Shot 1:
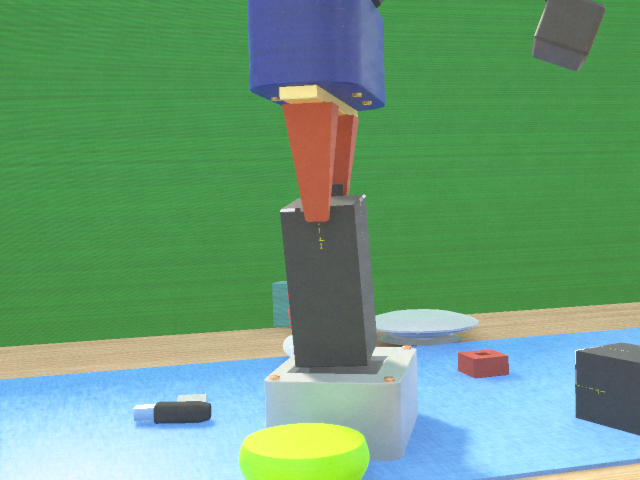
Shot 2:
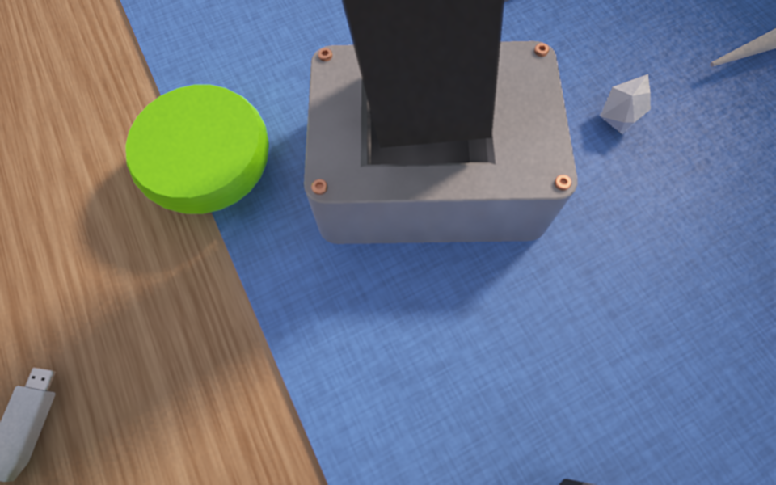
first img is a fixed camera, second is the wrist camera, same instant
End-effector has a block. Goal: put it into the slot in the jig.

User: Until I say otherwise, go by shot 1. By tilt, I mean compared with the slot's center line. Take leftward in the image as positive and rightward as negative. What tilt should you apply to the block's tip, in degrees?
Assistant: 3°

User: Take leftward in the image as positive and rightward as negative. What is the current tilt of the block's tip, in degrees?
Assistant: -3°

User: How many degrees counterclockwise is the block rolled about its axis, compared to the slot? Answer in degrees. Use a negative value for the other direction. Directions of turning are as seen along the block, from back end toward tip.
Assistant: 0

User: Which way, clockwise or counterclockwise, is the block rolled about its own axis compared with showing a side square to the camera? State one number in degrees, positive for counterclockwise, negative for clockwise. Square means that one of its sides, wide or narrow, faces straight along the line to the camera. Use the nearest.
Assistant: -12

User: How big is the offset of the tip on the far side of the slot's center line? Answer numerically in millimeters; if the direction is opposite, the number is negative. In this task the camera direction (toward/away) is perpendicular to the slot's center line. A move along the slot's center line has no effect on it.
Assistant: 2.6

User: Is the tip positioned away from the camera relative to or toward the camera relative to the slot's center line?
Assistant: away

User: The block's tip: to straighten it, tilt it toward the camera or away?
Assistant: Toward, by 7°.

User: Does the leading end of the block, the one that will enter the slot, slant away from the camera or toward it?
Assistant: away
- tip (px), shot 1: (337, 355)
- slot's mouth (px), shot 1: (339, 364)
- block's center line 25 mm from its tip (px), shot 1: (333, 309)
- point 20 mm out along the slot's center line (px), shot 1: (338, 325)
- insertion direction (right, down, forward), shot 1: [0.03, 1.00, 0.06]
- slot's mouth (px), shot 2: (425, 109)
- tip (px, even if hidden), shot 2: (432, 99)
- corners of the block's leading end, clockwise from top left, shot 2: (381, 65), (480, 54), (489, 137), (382, 147)
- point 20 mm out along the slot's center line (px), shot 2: (429, 70)
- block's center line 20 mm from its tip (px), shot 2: (429, 57)
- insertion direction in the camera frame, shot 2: [0.02, 0.37, 0.93]
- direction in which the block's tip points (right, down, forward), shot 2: [0.15, 0.40, 0.91]
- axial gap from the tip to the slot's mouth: 4.0 mm
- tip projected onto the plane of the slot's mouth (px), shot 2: (432, 107)
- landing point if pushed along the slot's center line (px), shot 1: (338, 363)
